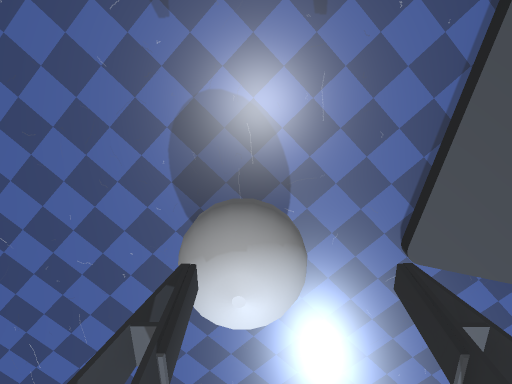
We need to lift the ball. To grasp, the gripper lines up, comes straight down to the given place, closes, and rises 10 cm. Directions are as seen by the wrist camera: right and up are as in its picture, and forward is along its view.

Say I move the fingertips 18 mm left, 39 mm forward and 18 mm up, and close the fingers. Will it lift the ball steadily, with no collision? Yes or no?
No
